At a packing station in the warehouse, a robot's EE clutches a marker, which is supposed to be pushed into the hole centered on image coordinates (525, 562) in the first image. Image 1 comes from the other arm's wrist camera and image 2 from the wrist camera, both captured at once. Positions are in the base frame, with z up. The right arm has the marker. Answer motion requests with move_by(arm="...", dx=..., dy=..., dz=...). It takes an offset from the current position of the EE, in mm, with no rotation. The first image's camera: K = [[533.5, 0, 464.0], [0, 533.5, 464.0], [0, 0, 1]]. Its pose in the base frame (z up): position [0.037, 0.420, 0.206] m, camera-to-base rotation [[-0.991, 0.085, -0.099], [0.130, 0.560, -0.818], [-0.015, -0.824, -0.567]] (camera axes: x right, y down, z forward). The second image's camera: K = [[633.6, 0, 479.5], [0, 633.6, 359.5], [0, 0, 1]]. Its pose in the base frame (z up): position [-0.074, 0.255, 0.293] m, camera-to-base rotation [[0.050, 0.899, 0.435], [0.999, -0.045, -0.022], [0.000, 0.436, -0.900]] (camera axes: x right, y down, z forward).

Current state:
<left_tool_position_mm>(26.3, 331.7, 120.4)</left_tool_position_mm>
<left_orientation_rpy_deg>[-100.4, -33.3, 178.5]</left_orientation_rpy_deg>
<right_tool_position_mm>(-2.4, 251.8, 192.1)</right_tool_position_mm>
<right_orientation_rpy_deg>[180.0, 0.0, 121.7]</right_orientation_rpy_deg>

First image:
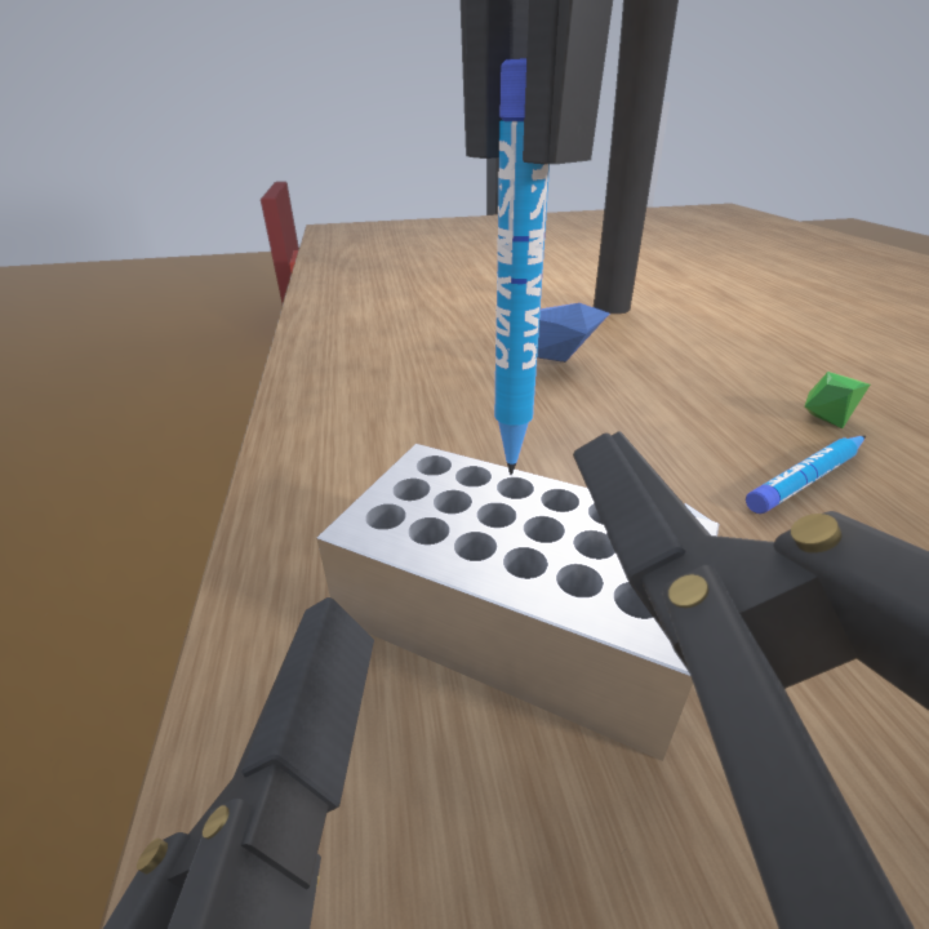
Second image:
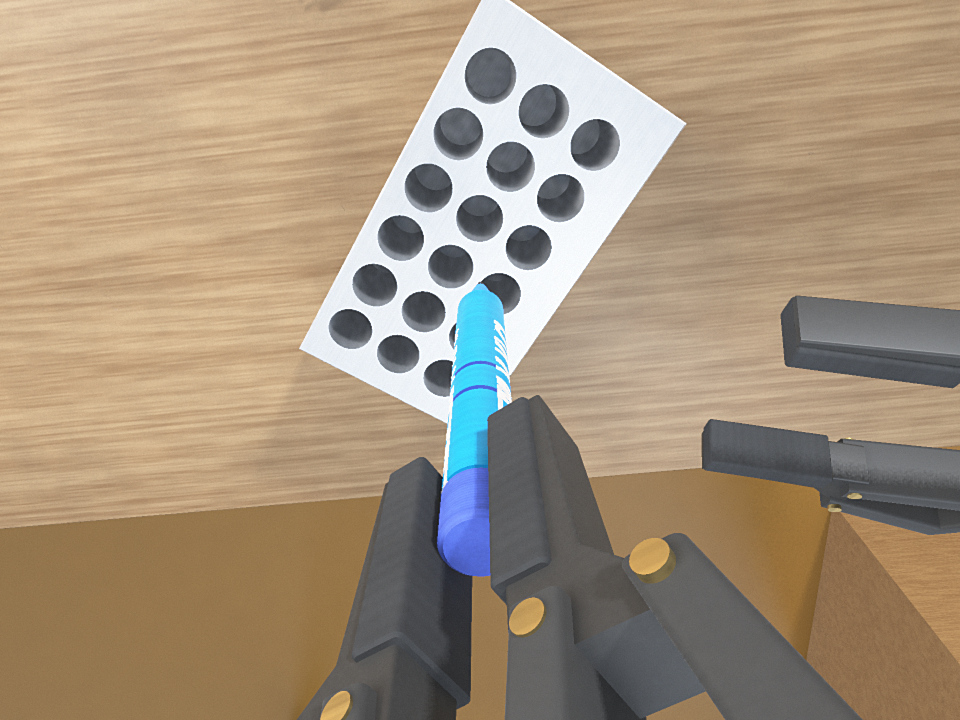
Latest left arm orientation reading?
[-100.4, -33.3, 178.5]
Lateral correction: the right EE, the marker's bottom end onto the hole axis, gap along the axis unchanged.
move_by(arm="right", dx=-3.1, dy=18.9, dz=0.0)
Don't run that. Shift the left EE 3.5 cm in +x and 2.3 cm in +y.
move_by(arm="left", dx=35.0, dy=23.0, dz=0.0)
